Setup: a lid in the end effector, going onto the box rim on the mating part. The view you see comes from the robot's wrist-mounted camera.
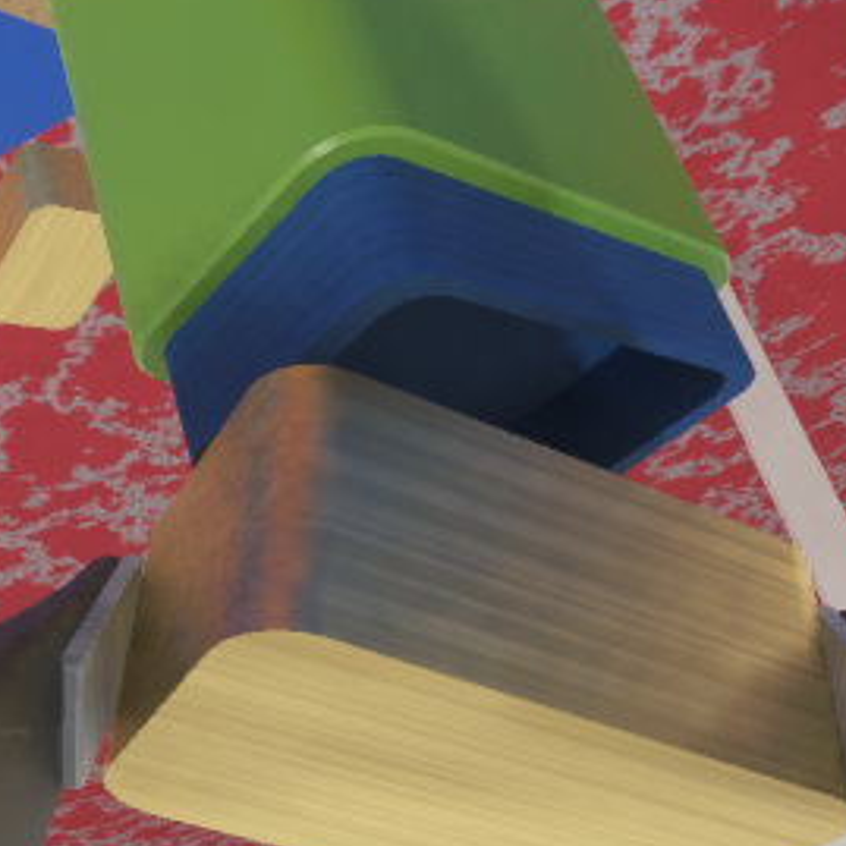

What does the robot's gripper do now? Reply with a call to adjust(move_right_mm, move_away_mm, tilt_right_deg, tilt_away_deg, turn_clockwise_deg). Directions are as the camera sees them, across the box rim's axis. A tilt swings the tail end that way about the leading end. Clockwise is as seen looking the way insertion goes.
adjust(6.2, -4.1, 16, 16, 12)
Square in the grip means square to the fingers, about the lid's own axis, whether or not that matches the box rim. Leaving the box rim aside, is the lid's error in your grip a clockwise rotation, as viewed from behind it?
Yes
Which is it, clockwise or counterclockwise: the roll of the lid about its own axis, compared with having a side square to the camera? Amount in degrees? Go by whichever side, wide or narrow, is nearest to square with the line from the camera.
31° clockwise
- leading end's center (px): (475, 557)
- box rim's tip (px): (492, 420)
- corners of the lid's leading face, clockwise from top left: (280, 340), (839, 558), (612, 710), (132, 556)
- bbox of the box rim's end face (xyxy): [171, 262, 774, 522]
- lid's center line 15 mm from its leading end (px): (474, 695)
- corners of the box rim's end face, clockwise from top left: (171, 476), (399, 262), (774, 372), (551, 522)
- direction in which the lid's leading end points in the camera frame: [0.07, -0.78, 0.63]
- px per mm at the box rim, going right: 10.3
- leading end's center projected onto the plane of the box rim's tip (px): (440, 458)
